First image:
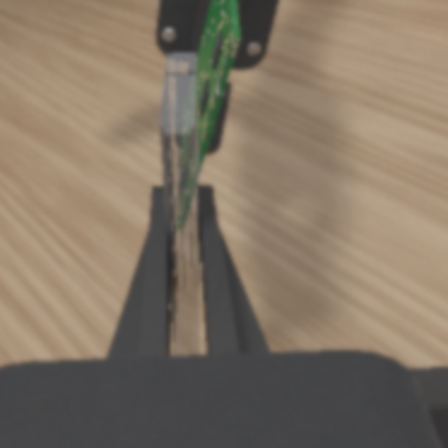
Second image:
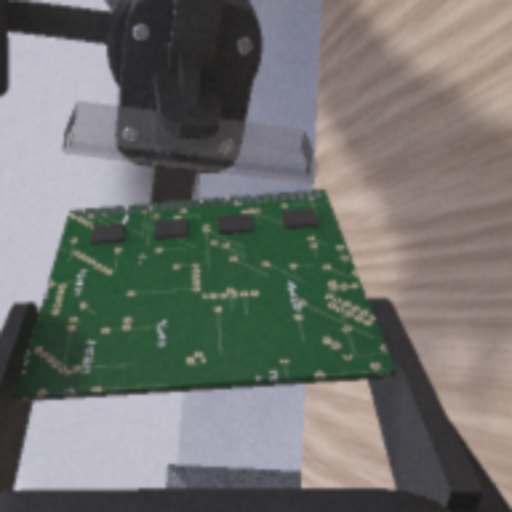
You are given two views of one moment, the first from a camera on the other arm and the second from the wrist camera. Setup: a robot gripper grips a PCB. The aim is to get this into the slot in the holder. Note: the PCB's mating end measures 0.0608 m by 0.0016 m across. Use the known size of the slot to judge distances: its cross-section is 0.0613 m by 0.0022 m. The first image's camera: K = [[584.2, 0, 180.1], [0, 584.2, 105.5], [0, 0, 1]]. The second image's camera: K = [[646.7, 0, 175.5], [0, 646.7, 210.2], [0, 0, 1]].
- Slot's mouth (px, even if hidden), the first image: (185, 182)
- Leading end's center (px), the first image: (204, 148)
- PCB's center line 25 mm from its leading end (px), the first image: (204, 91)
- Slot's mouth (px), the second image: (191, 160)
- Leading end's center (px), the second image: (196, 202)
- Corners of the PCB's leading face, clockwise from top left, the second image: (73, 209), (320, 188), (320, 194), (74, 214)
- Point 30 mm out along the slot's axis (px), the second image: (192, 222)
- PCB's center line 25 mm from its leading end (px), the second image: (197, 263)
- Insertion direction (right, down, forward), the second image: [0.01, -0.51, 0.86]
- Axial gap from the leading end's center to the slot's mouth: 13.8 mm
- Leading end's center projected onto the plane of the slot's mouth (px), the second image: (195, 175)
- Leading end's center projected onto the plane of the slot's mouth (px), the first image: (204, 187)

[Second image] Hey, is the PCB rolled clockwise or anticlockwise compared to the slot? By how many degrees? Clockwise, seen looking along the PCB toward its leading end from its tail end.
13° anticlockwise

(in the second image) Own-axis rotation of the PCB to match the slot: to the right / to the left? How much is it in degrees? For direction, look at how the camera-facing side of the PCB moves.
13° right

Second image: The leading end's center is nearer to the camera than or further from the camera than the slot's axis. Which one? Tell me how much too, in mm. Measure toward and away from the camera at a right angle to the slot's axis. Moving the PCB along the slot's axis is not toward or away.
4.3 mm further

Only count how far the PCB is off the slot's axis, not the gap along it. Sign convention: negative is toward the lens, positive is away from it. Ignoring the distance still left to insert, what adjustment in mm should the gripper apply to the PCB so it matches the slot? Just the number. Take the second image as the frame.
-4.3

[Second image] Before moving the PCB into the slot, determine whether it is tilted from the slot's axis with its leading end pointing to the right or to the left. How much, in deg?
0°

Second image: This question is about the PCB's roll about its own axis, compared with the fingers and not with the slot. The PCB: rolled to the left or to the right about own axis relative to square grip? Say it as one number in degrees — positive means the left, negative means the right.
4

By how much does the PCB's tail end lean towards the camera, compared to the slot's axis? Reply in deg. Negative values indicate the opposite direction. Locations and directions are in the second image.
0
